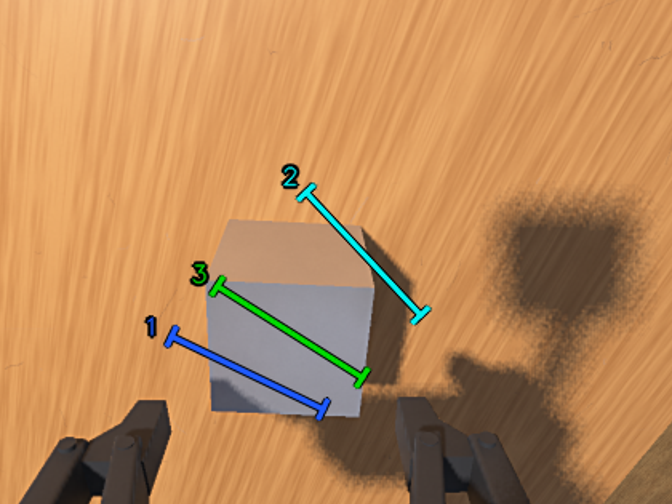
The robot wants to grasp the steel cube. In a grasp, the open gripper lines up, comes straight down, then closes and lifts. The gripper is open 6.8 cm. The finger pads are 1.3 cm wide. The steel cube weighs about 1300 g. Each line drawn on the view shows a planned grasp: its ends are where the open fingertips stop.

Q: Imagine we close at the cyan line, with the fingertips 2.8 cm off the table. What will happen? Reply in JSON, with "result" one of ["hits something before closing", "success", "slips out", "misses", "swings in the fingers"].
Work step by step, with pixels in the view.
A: Open fingertips: (306, 192) and (420, 315)
Way in: clear.
The fingers overlap it by 2.8 cm from their tips.
They meet a corner or a slope.
That's too steep for friction to hold.
Answer: {"result": "slips out"}
